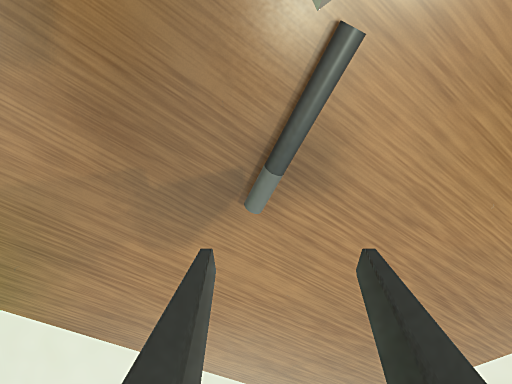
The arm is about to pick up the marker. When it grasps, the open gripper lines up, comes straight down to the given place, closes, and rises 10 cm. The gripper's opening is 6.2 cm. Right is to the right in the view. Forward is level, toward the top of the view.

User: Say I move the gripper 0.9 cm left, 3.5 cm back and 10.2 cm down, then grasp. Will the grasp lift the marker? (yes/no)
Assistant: yes

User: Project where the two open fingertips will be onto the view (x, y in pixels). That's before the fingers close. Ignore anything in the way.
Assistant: (224, 187) and (302, 187)

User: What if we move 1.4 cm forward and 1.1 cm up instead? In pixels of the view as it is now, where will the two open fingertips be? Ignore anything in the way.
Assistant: (207, 257) and (375, 257)

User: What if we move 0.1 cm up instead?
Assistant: (214, 260) and (359, 260)
